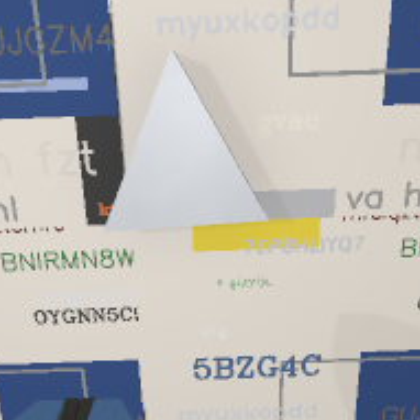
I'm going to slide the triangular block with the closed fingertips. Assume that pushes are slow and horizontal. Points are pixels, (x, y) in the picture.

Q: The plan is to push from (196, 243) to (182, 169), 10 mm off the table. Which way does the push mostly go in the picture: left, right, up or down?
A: up

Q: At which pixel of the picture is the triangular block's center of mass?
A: (182, 164)

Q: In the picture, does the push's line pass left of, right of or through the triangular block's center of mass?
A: Through it

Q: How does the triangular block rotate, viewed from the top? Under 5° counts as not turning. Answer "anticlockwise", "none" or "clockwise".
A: none
